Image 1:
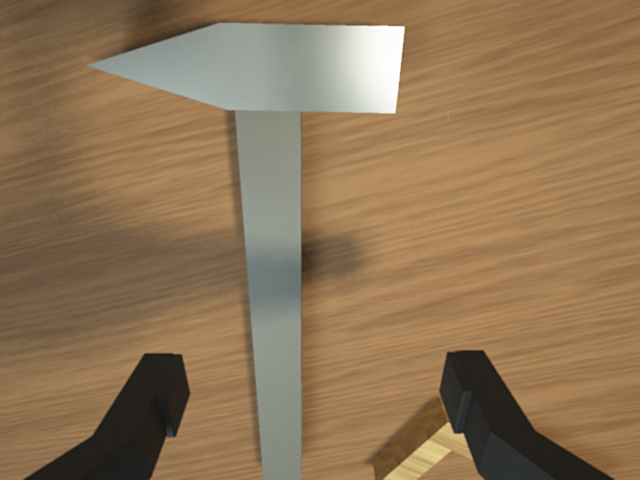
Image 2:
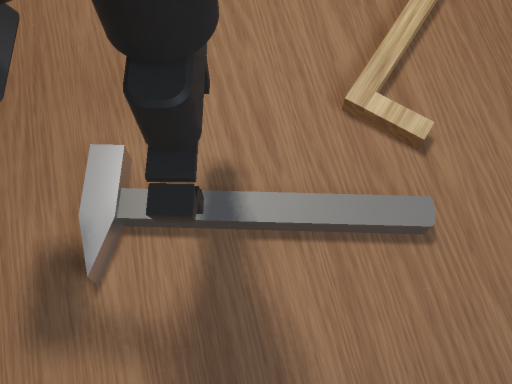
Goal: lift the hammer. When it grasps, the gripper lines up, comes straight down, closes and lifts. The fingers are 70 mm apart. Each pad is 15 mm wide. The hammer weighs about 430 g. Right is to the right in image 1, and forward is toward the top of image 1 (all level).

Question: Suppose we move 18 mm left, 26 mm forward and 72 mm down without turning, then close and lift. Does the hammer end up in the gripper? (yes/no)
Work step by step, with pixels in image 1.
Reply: Open fingertips: [182, 188] and [356, 188]
Their height above the table: 8 mm
Way in: clear.
The fingers overlap it by 10 mm from their tips.
Width at the pads: 22 mm
Once gripped, the pads press on it head-on.
Weight: about 430 g
Center of mass: [278, 114], 29 mm horizontally from the middle of where it's gripped
The pads can hold that.
Answer: yes

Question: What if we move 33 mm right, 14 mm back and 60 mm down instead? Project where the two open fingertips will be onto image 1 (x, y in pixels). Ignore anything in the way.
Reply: [309, 288] and [473, 287]

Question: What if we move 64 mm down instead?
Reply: [230, 255] and [398, 254]

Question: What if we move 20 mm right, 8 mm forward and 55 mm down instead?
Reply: [275, 247] and [456, 246]

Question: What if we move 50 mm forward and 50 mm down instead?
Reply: [206, 142] and [420, 142]

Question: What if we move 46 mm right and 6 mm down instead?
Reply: [353, 354] and [593, 352]

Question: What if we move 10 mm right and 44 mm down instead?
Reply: [248, 283] and [436, 281]
